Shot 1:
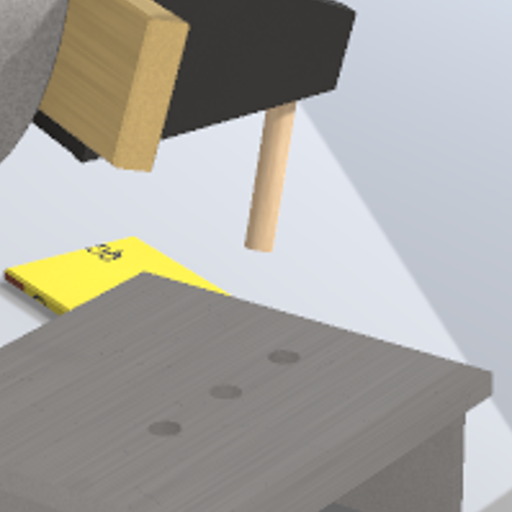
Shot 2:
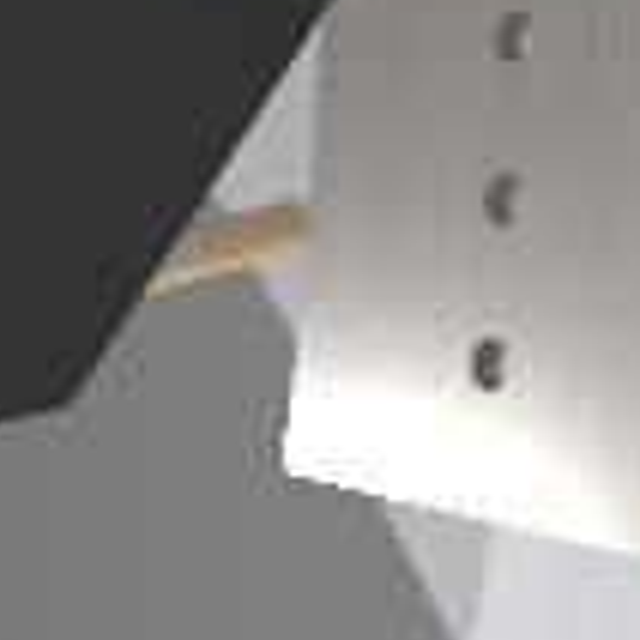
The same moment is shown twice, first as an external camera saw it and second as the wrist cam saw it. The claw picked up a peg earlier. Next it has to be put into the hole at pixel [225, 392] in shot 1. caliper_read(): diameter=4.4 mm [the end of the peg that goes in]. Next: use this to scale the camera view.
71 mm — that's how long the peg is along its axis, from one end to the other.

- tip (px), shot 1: (258, 249)
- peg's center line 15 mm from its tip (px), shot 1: (274, 150)
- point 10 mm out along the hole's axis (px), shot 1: (225, 332)
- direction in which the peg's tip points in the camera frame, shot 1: [-0.15, 0.97, 0.20]
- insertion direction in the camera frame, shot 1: [0.01, 0.90, 0.44]
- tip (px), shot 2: (295, 224)
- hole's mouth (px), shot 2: (503, 199)
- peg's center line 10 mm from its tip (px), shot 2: (203, 248)
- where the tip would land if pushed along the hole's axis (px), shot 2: (479, 249)
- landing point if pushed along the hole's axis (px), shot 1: (258, 385)

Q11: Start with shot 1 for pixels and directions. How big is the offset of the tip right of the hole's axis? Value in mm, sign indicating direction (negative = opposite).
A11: 5

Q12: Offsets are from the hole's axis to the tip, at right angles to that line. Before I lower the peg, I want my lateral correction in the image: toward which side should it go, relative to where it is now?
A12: The left.

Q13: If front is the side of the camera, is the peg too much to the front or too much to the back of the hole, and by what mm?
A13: Too much to the back, 2 mm.

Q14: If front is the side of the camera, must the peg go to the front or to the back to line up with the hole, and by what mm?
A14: To the front, 2 mm.

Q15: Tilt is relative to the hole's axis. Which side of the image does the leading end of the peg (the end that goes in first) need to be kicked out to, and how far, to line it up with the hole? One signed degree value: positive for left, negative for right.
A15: -9.0°

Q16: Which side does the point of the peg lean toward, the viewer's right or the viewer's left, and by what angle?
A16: The viewer's left, 9.0°

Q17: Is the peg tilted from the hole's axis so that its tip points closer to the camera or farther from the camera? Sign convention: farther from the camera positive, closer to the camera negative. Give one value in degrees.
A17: -14.9

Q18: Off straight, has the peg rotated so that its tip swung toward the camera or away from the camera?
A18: Toward the camera
